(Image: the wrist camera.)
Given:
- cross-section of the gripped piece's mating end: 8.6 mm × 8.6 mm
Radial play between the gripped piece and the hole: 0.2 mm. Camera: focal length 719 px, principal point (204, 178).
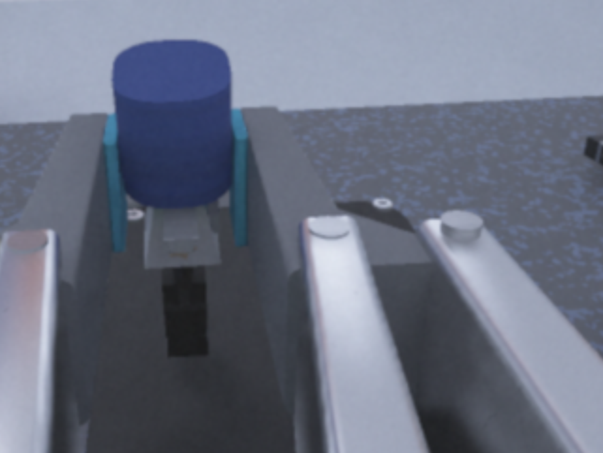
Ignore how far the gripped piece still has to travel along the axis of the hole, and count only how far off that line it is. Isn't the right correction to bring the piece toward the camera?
No

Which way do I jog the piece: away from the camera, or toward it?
away

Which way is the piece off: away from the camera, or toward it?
toward

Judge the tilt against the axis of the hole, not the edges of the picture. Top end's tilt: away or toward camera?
toward
